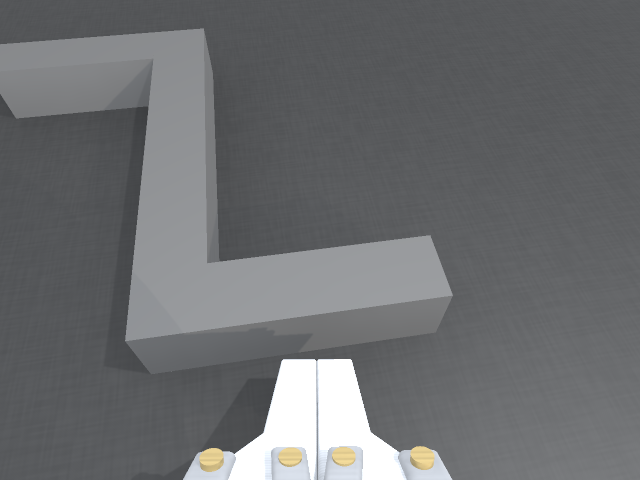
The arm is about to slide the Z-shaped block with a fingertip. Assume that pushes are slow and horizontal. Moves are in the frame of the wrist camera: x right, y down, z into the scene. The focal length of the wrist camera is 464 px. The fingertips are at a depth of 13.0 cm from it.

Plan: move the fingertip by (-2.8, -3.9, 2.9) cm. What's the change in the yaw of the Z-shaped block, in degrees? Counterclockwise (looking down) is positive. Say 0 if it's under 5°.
0

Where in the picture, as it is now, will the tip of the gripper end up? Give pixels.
(235, 248)

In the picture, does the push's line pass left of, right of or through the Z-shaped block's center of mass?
Through it
